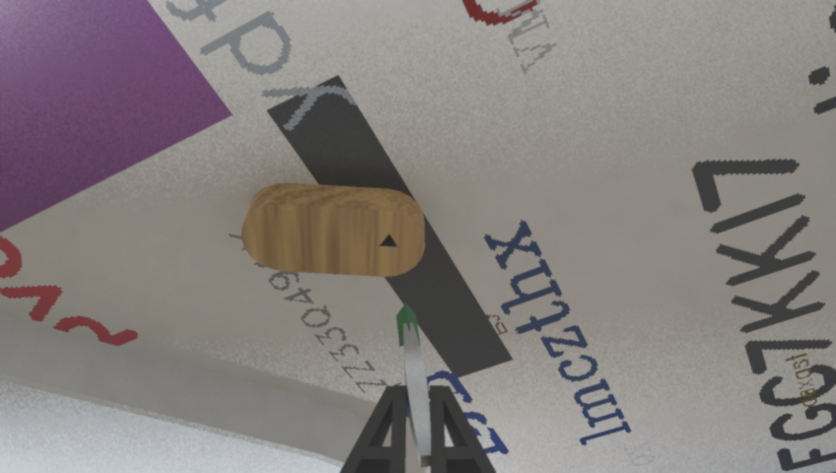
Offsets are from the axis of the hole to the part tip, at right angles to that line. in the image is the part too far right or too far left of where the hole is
too far right

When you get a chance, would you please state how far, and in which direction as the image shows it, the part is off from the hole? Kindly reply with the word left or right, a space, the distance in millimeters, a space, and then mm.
right 4 mm

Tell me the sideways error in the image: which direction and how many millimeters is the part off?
Right, 4 mm

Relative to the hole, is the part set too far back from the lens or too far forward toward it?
Too far forward toward the lens, 5 mm.

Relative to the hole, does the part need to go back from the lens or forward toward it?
Back from the lens, 5 mm.

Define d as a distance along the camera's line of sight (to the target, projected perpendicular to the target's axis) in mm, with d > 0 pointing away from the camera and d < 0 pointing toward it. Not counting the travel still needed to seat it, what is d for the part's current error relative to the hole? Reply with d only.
-5

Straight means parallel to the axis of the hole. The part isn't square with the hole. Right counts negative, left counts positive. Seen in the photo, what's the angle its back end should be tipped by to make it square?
6°

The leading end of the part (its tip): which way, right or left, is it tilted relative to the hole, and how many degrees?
Left, 6°

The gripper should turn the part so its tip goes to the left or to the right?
So the tip goes to the right.
